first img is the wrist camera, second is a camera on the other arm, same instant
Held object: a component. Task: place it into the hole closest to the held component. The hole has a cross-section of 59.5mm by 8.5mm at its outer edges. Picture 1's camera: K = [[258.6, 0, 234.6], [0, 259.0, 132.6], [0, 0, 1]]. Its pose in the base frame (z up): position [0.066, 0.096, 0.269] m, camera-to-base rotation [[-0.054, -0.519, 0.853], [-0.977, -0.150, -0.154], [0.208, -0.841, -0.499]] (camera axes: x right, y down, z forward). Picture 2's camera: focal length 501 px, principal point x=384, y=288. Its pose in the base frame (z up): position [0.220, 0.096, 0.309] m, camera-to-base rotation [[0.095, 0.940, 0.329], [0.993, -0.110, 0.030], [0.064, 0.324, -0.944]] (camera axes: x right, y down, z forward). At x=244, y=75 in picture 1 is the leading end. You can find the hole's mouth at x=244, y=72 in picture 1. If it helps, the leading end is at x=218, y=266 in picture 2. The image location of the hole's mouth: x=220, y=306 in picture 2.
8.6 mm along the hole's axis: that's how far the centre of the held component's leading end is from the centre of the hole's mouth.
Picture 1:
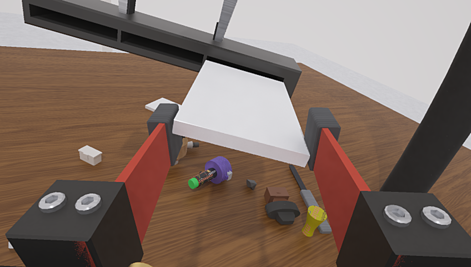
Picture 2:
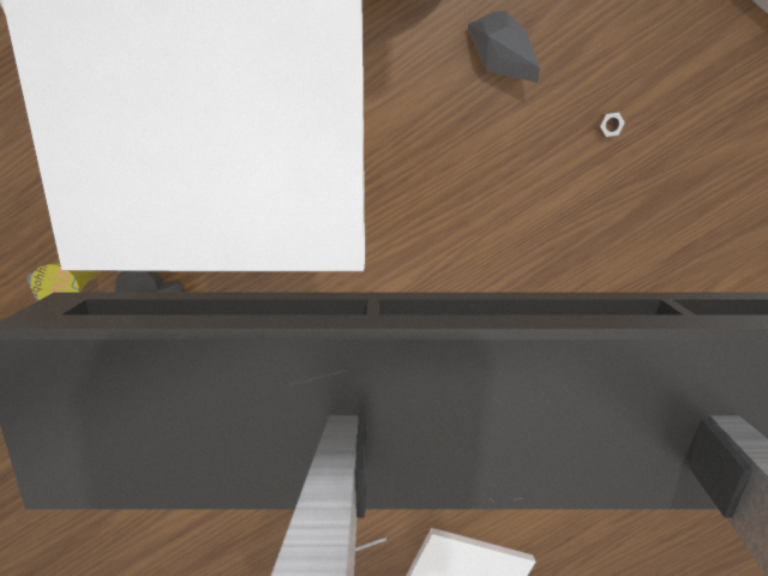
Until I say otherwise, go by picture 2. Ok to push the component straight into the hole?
Yes. It's lined up and straight, so push it straight in.

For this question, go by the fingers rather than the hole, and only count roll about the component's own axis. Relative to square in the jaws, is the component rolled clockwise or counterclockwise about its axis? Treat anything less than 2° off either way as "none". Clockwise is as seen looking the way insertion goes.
Clockwise

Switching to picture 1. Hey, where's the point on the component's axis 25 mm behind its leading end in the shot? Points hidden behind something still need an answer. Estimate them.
x=243, y=87

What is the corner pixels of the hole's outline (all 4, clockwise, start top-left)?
x=207, y=55, x=284, y=78, x=280, y=88, x=204, y=66

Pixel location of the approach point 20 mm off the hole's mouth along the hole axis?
x=244, y=81

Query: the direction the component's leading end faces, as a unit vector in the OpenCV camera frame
[0.04, -0.50, 0.87]

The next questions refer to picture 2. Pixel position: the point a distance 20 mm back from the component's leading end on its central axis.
x=206, y=162

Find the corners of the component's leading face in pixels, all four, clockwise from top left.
x=62, y=271, x=81, y=261, x=364, y=261, x=363, y=271

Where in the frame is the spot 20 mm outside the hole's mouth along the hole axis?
x=209, y=208

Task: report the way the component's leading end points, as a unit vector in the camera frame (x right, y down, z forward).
[0.00, 0.94, 0.33]

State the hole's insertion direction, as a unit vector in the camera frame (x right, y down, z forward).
[0.00, 0.94, 0.33]

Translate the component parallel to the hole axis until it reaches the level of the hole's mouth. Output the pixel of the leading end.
x=222, y=307

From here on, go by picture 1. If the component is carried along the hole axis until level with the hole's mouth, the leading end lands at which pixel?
x=244, y=72

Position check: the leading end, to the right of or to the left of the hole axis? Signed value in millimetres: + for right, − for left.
-0.5
